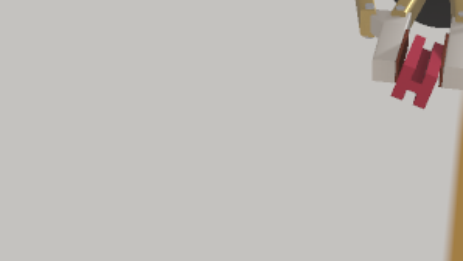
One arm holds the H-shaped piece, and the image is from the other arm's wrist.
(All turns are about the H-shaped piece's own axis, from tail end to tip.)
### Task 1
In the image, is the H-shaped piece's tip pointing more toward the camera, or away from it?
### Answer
toward
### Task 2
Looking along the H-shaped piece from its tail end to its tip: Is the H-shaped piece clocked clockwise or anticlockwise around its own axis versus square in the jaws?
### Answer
anticlockwise
